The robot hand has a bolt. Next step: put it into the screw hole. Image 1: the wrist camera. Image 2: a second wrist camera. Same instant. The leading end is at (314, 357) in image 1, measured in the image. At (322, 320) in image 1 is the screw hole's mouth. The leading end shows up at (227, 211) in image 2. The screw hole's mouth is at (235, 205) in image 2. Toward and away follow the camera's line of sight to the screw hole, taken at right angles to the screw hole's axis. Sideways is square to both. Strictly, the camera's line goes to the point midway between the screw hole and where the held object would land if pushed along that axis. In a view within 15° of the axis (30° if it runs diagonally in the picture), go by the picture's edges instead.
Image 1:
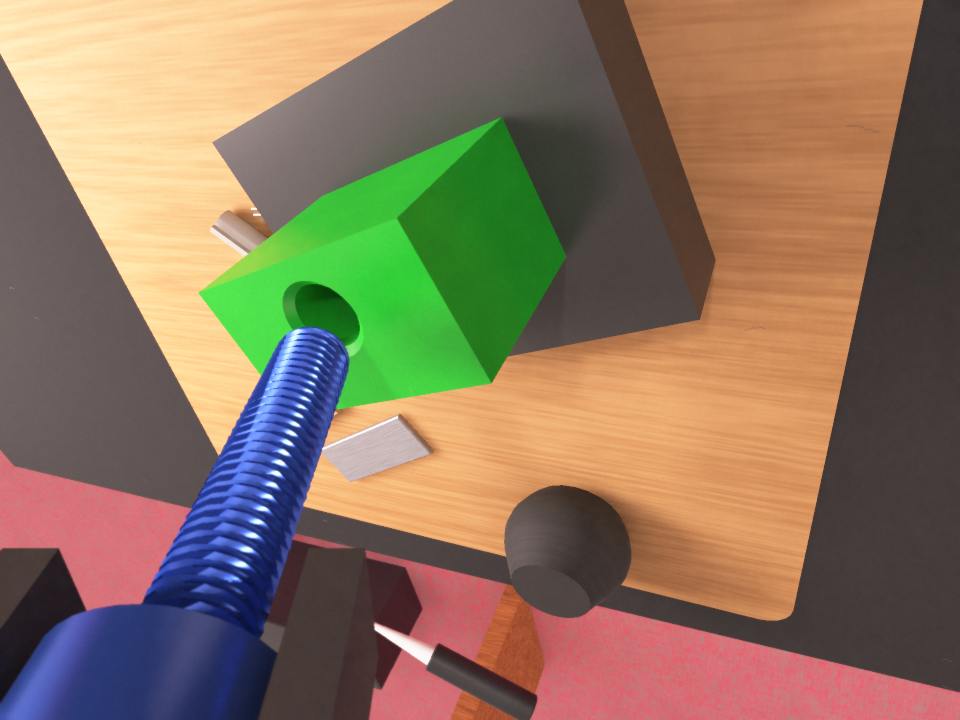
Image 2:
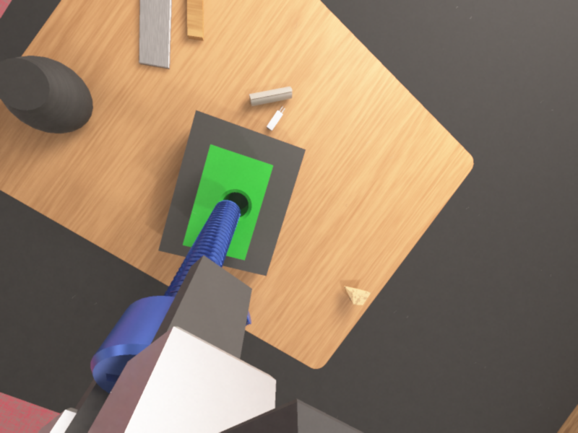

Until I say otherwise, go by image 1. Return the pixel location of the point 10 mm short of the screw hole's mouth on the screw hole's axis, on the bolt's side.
(297, 346)
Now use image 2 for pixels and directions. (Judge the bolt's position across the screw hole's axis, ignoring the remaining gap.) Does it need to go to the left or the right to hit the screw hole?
right
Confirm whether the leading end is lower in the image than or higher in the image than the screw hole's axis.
Lower
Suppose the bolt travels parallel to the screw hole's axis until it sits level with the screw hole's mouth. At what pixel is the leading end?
(229, 209)
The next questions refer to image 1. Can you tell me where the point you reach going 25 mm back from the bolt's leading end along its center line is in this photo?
(284, 425)
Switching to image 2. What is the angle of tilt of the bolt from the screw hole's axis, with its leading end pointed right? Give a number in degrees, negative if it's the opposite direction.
+9
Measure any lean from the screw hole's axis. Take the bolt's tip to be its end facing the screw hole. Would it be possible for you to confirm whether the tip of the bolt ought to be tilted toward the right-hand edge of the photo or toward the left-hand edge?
It ought to be tilted toward the left-hand edge.
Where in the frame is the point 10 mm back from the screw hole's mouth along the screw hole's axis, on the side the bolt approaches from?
(234, 207)
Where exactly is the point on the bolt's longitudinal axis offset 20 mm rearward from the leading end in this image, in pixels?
(219, 229)
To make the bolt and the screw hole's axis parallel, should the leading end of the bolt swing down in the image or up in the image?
Down
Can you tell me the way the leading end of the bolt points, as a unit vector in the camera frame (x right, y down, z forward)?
[0.00, -0.51, 0.86]
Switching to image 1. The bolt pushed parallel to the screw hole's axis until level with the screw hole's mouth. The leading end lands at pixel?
(340, 329)
